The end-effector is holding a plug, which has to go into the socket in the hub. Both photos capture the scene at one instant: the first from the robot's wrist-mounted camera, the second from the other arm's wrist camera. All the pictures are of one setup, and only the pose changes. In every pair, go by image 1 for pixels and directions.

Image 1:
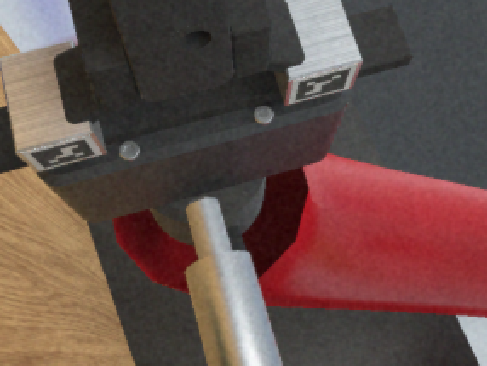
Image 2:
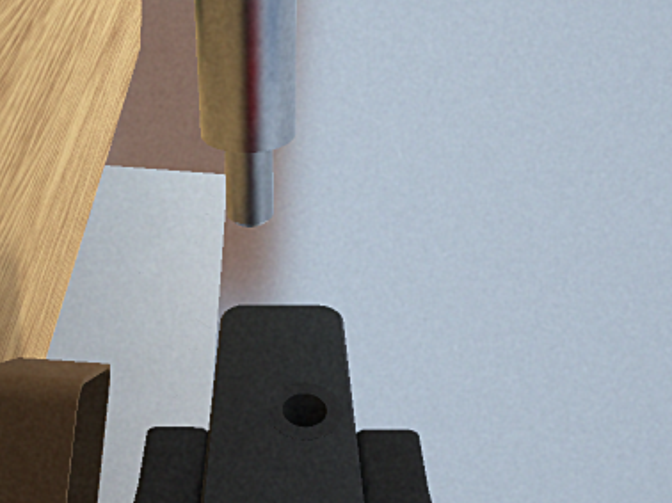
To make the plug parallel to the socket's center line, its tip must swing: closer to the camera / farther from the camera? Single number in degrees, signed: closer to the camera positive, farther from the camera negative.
2
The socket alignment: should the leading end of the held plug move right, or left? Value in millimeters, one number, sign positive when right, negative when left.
7
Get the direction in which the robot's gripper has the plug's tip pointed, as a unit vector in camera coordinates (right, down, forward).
[-0.26, -0.85, 0.46]

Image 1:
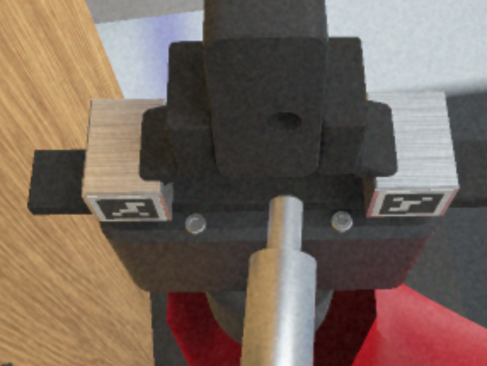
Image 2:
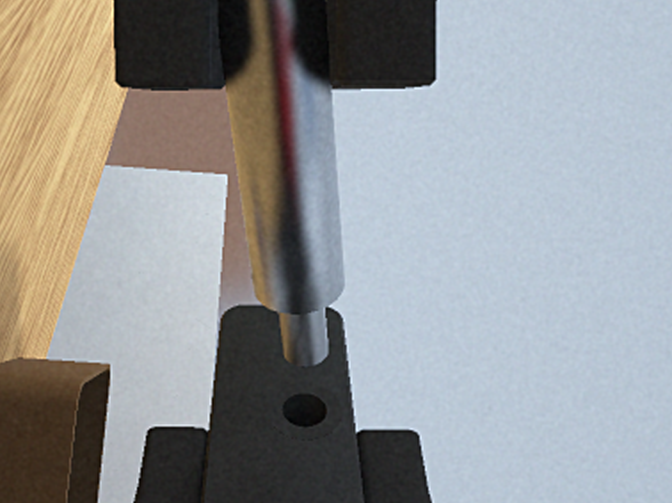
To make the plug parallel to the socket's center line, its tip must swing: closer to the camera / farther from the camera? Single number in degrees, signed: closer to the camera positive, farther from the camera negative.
-1
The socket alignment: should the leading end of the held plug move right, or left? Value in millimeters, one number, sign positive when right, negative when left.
0
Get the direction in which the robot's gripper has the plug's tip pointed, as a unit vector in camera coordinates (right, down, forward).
[0.10, -0.84, 0.53]

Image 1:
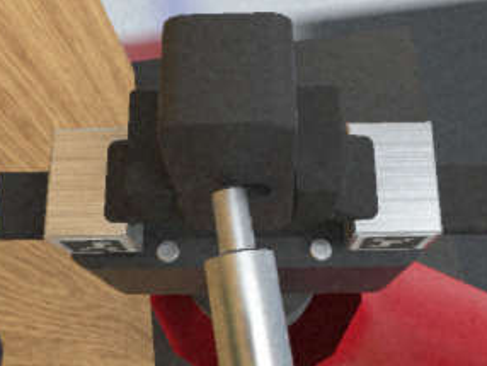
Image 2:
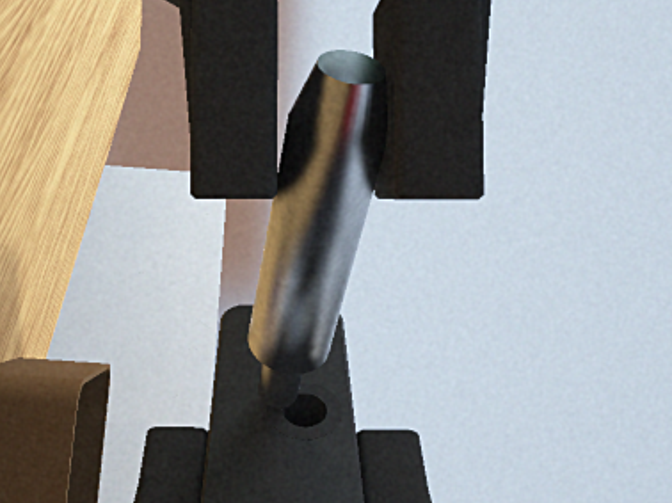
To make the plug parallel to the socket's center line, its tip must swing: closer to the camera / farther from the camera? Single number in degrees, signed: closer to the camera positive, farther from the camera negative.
-8
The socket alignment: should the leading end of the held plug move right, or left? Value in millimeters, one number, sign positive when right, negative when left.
4
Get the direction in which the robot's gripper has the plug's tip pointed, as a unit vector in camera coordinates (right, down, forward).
[-0.15, -0.93, 0.33]

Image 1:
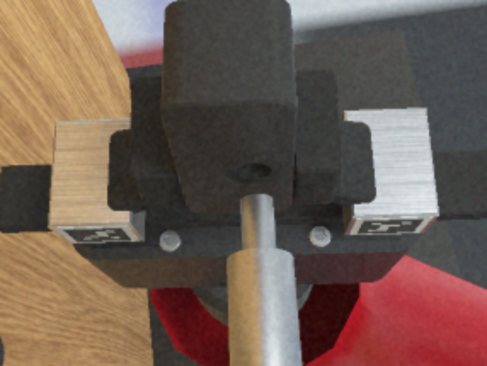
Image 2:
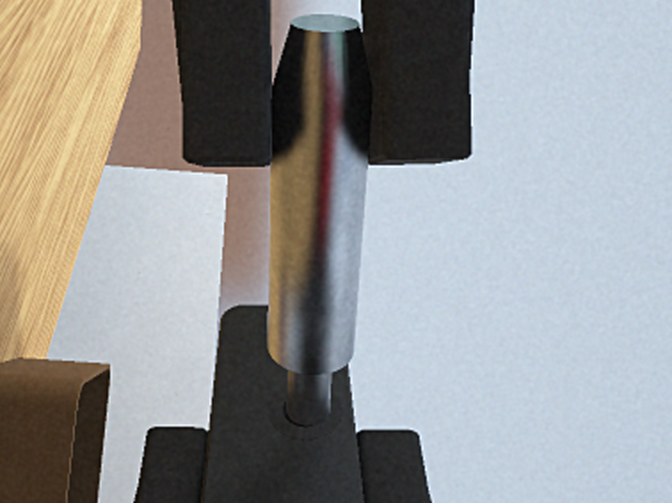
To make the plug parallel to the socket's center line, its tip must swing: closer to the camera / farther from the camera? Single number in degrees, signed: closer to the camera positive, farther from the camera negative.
3
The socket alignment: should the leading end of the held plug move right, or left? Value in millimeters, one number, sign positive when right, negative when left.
0
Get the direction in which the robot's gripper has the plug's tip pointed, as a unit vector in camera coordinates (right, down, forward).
[-0.03, -0.86, 0.50]

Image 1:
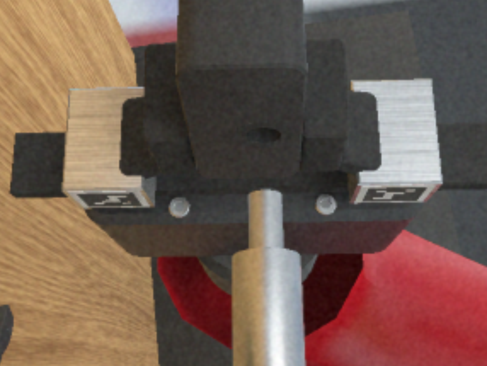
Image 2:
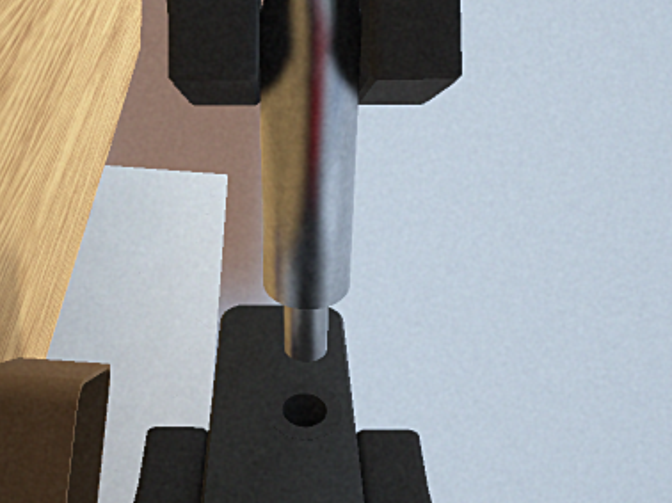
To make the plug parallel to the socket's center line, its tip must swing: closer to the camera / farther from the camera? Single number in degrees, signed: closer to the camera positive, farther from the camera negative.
0
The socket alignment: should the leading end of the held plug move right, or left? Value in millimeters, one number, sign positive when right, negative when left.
0
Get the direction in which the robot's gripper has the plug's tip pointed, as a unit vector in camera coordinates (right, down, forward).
[0.00, -0.90, 0.44]
